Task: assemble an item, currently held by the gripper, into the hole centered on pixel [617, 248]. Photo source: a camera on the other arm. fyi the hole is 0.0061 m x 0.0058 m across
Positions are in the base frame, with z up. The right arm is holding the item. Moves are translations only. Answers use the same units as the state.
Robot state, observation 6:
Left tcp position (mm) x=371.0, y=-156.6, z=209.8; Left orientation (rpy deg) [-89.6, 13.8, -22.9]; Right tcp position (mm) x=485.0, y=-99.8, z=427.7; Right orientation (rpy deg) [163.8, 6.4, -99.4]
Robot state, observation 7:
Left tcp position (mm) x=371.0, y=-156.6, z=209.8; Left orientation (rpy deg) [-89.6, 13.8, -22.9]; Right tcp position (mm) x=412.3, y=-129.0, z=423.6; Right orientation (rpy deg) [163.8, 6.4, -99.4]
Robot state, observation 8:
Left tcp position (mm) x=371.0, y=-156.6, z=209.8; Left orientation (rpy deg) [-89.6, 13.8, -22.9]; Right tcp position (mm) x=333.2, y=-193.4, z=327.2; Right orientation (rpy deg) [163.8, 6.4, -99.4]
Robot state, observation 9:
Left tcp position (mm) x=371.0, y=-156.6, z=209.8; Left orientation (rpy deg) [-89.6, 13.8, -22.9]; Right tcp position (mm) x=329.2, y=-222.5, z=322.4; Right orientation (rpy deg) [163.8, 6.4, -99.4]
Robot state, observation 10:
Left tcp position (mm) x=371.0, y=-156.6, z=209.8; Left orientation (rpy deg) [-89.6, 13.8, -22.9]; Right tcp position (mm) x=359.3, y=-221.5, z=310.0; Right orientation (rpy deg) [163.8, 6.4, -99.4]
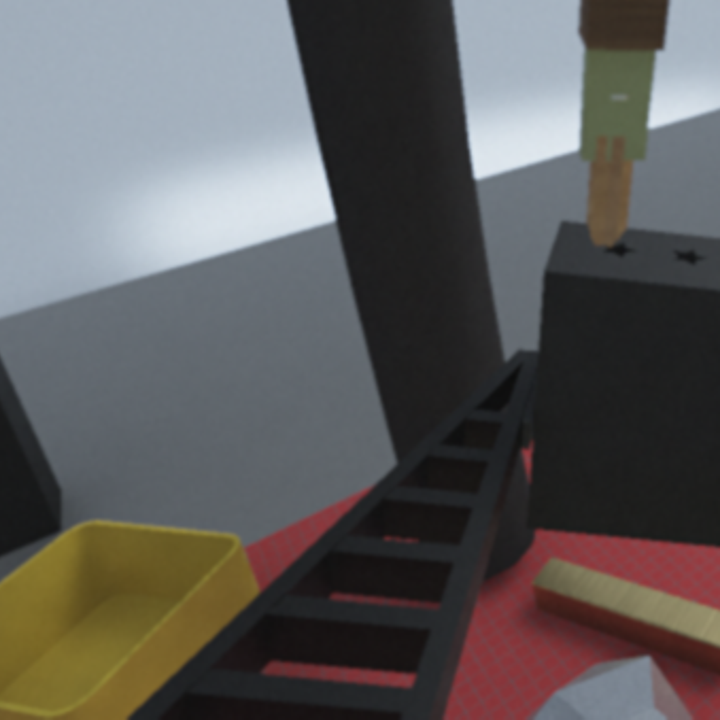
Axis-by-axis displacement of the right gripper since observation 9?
x=30.1, y=1.0, z=-12.4
